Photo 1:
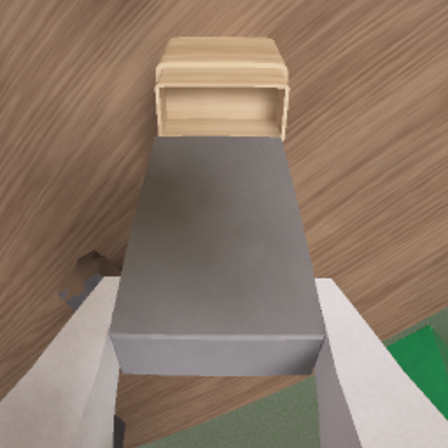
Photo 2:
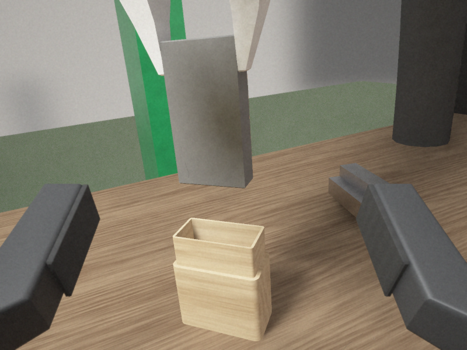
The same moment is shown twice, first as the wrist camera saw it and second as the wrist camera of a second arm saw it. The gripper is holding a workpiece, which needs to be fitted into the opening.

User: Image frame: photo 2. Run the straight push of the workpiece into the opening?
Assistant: Yes. It's lined up and straight, so slide it straight in.
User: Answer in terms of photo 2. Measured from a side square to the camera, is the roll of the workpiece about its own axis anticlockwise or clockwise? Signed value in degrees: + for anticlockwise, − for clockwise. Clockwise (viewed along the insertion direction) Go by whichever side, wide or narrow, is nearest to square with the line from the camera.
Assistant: -25.1
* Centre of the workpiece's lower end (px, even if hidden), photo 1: x=217, y=154
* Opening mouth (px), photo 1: x=222, y=112
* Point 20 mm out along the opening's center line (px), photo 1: x=222, y=140
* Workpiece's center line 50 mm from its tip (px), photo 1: x=217, y=291
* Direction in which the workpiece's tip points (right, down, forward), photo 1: [0.01, -0.72, 0.69]
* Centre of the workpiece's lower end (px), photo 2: x=216, y=181
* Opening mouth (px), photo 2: x=218, y=231
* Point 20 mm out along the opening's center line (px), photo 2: x=214, y=196
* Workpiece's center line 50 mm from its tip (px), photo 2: x=205, y=74
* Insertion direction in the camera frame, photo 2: [0.08, 0.93, 0.36]
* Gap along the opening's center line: 28 mm
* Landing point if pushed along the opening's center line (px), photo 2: x=221, y=231
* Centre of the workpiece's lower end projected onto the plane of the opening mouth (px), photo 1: x=218, y=112
